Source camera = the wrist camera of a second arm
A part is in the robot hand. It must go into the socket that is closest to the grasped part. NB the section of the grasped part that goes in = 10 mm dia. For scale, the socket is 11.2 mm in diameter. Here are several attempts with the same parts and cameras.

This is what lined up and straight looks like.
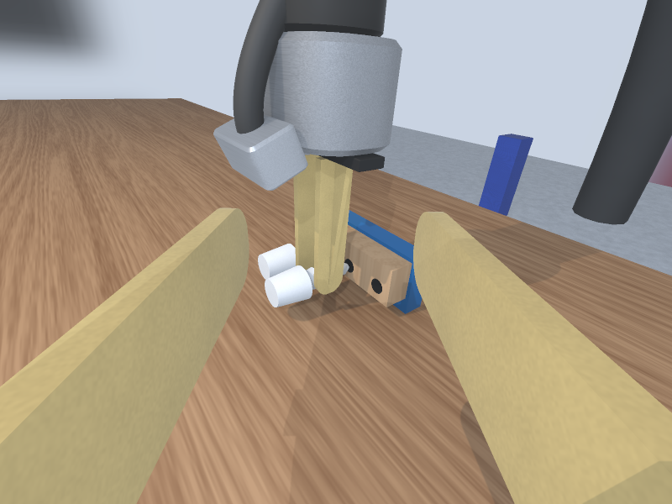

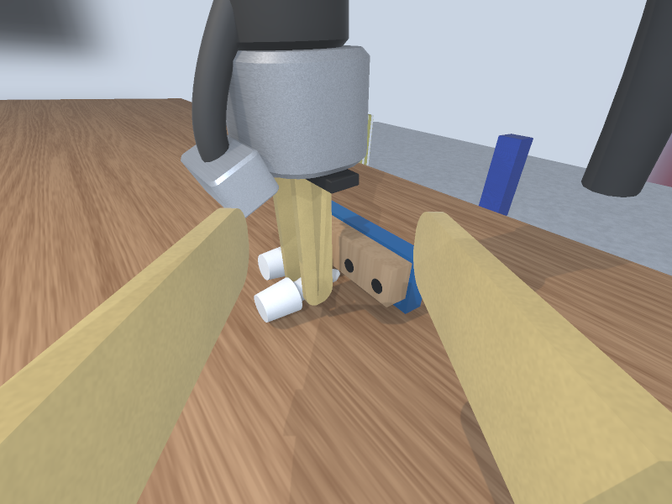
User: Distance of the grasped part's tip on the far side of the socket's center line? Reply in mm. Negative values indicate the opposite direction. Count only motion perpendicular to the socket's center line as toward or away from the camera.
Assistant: +1
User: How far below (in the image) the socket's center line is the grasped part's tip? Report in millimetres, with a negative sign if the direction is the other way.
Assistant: +2
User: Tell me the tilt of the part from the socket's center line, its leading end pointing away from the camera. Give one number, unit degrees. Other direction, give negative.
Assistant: -4
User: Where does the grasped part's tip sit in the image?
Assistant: [338, 272]
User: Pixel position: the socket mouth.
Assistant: [349, 265]

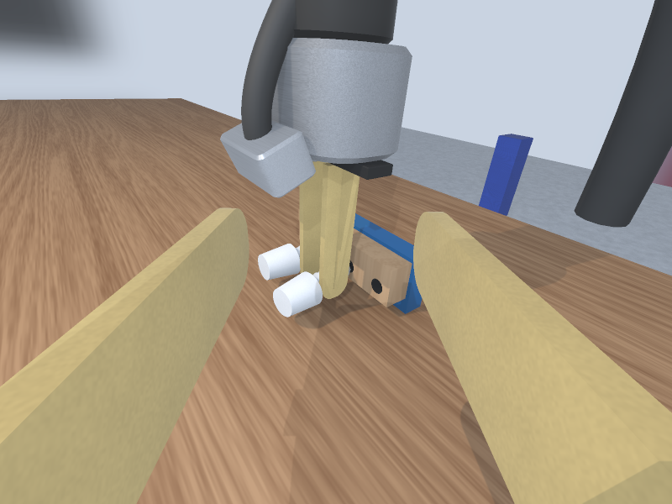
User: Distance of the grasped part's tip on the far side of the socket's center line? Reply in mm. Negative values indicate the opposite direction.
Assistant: +1
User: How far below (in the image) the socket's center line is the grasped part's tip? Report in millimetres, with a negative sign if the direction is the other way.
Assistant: +2
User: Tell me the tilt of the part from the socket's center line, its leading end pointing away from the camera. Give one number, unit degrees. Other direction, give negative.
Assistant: +8
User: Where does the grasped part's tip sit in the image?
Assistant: [348, 268]
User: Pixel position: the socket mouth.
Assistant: [349, 265]

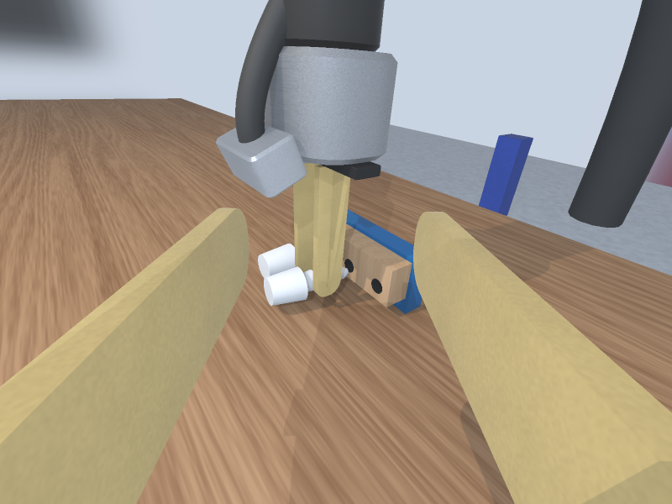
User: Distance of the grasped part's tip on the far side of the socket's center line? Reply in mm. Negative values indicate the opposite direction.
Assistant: +5
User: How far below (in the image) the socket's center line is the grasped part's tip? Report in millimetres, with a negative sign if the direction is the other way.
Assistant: +3
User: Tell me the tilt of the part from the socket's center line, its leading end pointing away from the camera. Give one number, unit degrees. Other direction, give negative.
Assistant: -5
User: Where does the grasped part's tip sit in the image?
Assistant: [346, 271]
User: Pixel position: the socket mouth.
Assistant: [349, 265]

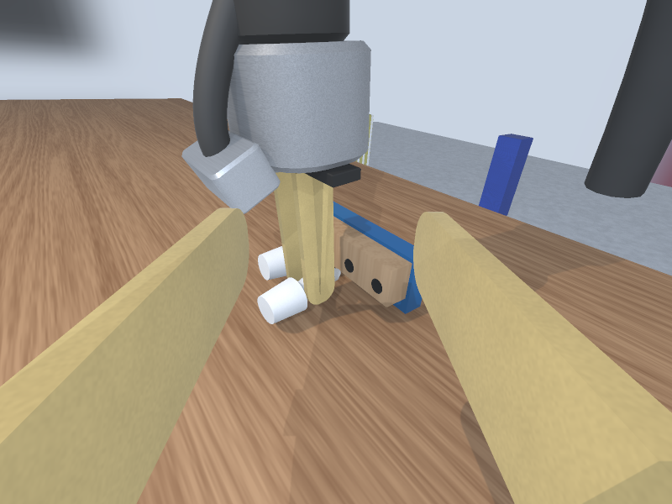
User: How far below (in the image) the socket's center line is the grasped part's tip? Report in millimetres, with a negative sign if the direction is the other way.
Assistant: +2
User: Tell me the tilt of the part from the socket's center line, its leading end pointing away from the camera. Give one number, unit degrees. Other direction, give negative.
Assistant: +2
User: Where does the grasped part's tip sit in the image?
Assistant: [338, 271]
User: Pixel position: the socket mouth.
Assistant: [349, 265]

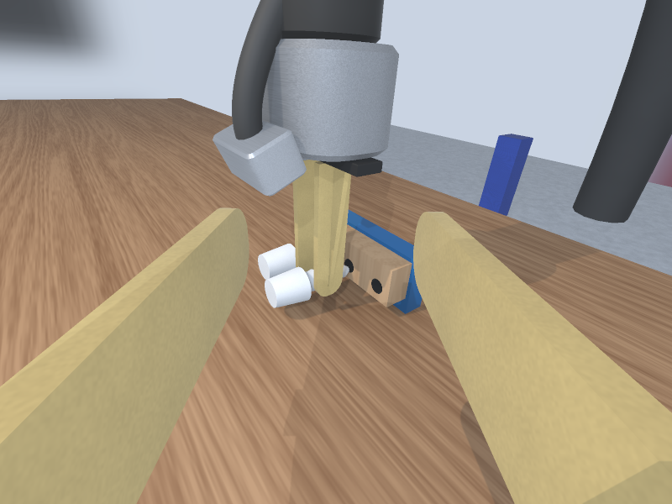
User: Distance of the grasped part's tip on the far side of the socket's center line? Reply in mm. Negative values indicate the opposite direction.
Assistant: +2
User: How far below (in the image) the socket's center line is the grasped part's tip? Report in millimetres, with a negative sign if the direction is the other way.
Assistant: +2
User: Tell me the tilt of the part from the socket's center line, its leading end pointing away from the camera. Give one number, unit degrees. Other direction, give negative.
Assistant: -2
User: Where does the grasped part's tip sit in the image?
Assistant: [347, 269]
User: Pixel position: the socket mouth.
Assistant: [349, 265]

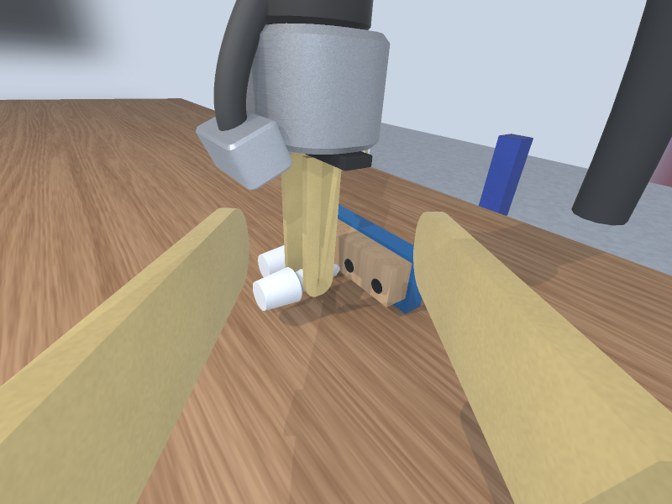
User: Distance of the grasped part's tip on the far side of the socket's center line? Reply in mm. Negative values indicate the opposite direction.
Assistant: -1
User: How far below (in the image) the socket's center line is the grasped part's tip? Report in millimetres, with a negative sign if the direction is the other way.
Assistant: -1
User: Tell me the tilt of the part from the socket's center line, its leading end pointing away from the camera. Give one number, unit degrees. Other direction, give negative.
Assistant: +1
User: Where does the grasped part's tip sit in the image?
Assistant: [337, 267]
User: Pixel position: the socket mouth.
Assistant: [349, 265]

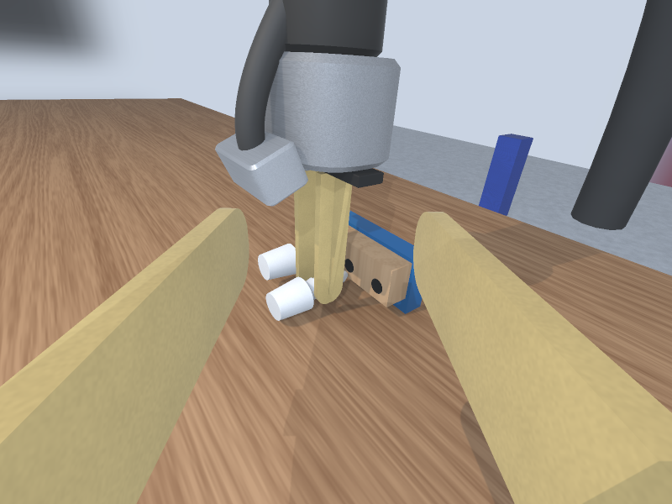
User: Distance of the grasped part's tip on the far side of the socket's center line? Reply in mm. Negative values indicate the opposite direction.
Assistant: +4
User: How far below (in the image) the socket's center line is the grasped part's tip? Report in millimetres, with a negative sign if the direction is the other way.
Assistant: +5
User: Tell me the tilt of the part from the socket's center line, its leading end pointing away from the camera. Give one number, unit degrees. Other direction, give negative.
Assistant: 0
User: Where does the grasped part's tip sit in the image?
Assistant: [345, 273]
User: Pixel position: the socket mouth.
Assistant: [349, 265]
